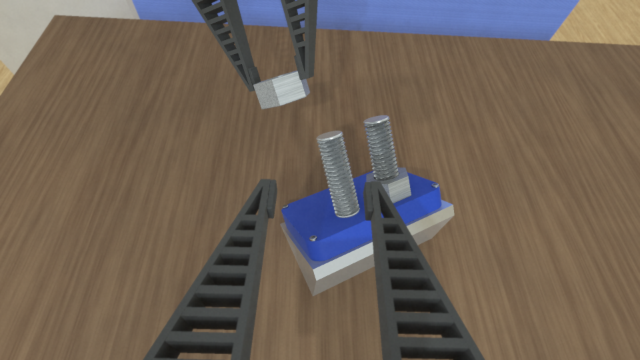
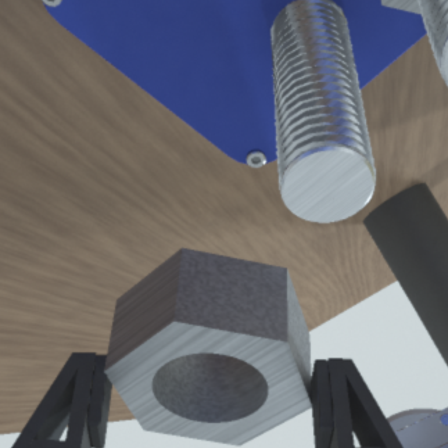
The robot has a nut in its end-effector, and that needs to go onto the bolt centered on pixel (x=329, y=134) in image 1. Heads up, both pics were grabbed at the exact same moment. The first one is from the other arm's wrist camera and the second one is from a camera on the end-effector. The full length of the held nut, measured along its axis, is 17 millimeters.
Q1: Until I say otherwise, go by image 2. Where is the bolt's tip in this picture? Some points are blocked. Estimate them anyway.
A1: [327, 187]
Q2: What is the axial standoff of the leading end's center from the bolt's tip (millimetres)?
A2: 30 mm
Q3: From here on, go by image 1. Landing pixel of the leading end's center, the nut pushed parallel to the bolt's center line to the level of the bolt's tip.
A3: [297, 141]
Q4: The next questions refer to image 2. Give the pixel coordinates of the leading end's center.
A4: [214, 316]
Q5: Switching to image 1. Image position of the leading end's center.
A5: [286, 101]
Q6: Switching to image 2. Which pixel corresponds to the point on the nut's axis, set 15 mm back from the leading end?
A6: [210, 380]
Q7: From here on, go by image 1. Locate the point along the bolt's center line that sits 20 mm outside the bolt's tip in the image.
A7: [322, 107]
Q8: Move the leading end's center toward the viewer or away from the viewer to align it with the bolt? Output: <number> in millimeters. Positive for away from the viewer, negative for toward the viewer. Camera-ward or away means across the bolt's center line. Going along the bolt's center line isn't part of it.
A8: -5
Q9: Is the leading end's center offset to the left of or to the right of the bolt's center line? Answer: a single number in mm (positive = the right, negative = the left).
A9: -23
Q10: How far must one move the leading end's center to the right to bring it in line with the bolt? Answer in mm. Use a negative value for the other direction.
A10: 23
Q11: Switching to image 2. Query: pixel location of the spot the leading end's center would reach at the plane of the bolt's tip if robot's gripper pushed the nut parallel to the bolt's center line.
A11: [217, 213]
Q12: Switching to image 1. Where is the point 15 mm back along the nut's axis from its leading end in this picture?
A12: [279, 79]
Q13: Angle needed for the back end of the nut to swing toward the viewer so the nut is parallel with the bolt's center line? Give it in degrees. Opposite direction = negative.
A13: 0
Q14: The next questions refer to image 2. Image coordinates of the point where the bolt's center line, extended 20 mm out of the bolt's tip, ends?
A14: [335, 254]
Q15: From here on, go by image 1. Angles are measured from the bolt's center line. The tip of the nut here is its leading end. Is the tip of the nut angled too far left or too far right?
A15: Too far right
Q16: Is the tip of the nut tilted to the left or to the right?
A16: The tip is tilted to the right.
